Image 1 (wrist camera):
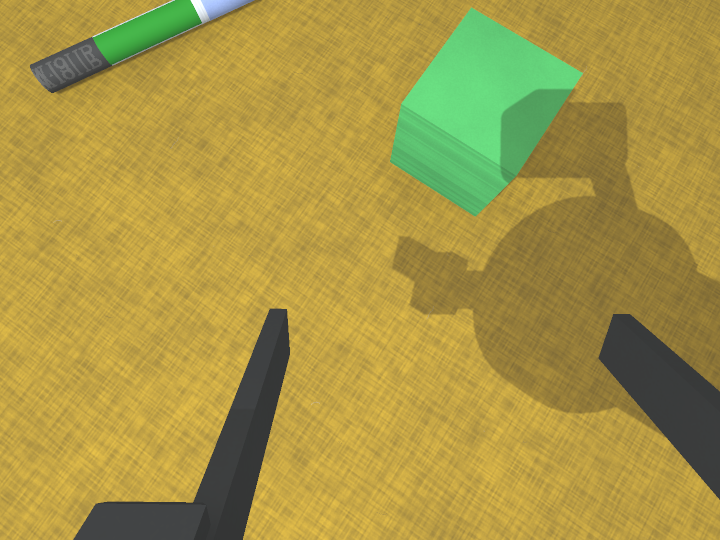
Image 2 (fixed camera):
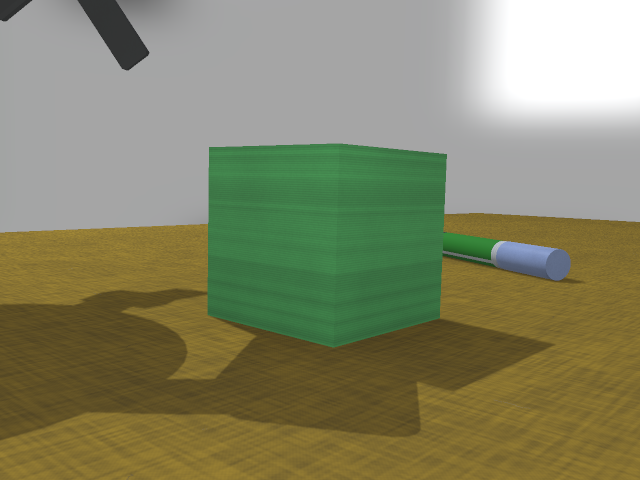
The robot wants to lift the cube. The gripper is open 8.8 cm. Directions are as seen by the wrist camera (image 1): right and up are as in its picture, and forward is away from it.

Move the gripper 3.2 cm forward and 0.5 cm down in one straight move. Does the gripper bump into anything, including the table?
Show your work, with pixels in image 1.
Path of the gripper's tip: [446, 331] to [426, 333]
Height above the table: 10.3 cm to 7.0 cm
Nothing is in the way.
Answer: No
